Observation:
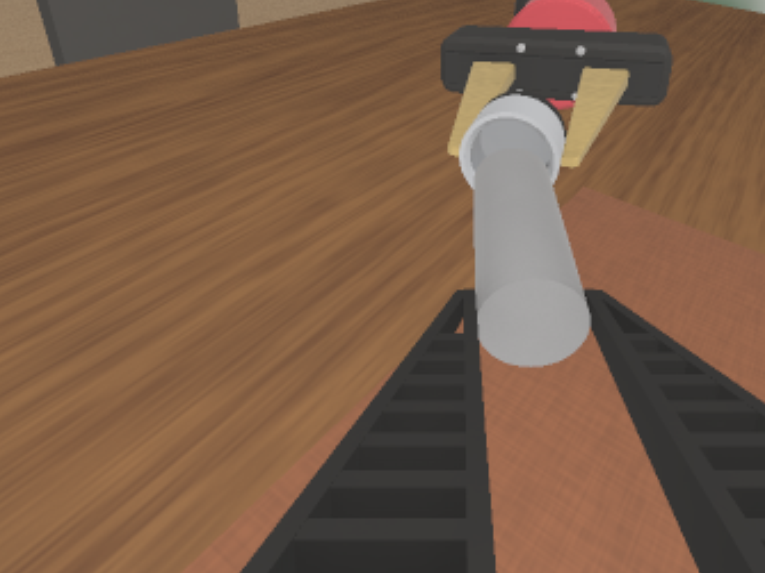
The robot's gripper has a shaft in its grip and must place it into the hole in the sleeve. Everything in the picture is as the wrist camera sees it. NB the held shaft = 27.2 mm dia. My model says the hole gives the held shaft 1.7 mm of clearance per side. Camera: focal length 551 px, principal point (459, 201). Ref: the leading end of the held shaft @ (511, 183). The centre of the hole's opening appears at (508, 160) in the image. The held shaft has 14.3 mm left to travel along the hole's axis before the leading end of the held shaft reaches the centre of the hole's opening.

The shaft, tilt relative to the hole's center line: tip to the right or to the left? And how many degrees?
13° left
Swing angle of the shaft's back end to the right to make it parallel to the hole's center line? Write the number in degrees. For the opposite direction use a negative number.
-13
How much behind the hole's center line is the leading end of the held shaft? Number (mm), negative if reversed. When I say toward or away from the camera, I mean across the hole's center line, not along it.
0.7
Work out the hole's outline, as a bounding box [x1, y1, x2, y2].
[469, 122, 548, 196]
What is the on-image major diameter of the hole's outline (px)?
81
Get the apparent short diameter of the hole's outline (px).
73
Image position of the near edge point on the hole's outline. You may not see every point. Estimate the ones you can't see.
(523, 125)
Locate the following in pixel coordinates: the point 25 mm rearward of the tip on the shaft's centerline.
(516, 218)
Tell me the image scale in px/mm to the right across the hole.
2.6
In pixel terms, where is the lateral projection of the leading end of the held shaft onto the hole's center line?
(501, 176)
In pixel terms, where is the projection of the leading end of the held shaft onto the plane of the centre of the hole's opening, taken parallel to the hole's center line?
(518, 166)
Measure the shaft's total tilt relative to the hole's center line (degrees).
14
